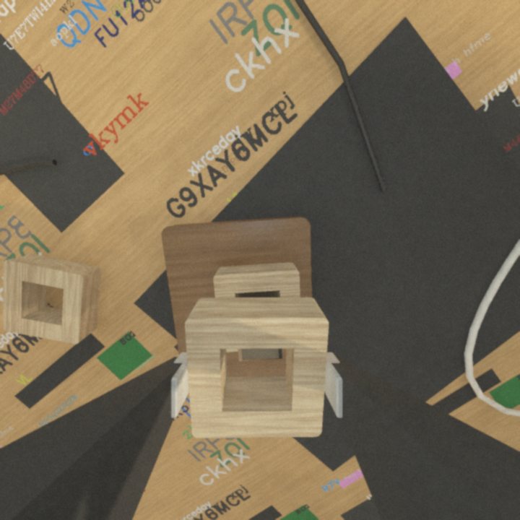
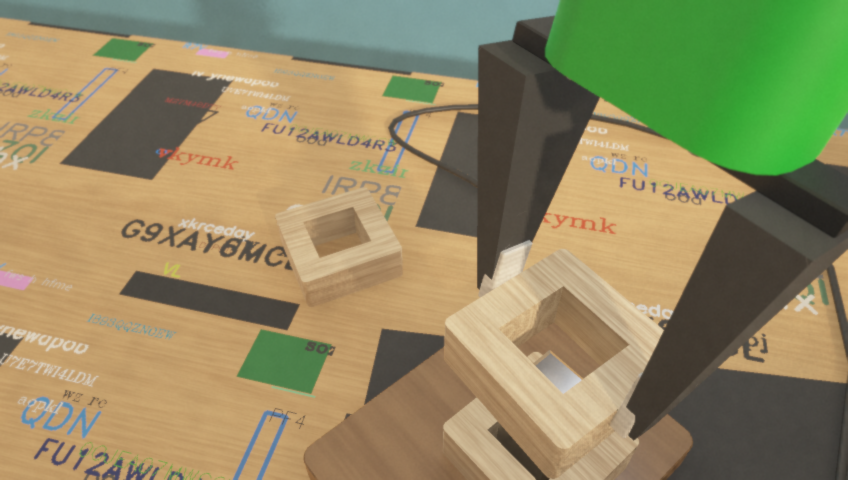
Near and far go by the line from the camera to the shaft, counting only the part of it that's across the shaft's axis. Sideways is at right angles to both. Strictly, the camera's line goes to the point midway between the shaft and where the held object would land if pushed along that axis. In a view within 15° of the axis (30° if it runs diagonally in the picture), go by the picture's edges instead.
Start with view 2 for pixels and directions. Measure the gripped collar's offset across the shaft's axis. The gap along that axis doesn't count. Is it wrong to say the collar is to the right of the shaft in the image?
Yes
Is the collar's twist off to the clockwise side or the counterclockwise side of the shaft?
clockwise
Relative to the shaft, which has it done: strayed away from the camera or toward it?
away
